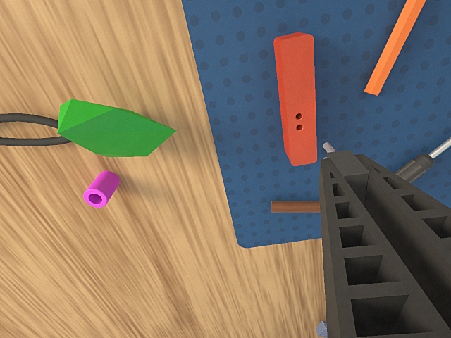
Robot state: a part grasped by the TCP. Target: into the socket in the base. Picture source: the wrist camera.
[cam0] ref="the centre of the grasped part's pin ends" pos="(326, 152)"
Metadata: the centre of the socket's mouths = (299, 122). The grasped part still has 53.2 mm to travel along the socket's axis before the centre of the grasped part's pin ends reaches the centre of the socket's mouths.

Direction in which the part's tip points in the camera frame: [0.01, -0.51, 0.86]
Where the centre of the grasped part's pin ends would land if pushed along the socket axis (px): (298, 116)

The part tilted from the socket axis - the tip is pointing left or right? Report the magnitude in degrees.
Unclear from this view: probably between 14° left and 18° right. I'd look again from closer, or from another side.

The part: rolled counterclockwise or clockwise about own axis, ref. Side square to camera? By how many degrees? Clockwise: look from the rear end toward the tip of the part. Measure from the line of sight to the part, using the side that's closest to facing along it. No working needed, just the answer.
Clockwise, 30°

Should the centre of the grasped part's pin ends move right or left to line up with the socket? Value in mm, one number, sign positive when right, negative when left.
+1

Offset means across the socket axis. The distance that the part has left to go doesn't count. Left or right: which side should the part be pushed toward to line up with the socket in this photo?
right

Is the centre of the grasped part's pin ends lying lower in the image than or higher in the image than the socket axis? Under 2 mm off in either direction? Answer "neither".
Higher

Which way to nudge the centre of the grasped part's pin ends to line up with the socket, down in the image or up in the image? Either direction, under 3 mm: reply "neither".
Down

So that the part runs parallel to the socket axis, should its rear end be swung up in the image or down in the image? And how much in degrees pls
Can't tell exactly from this view: somewhere between 11° up and 22° down. A closer look or another angle would help.
